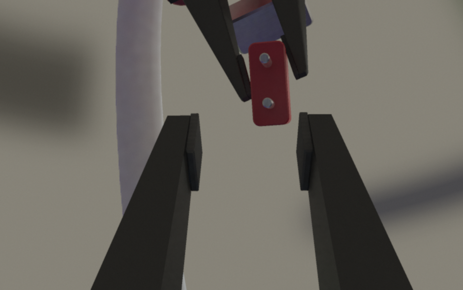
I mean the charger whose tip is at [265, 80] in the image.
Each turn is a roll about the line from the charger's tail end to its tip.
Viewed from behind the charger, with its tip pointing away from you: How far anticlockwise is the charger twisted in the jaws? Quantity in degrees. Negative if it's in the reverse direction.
+18.2
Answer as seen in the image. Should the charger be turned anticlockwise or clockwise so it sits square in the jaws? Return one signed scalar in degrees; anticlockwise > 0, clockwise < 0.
+18.2
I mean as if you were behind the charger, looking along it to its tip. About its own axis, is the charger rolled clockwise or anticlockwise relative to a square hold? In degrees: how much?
anticlockwise, 18.2°
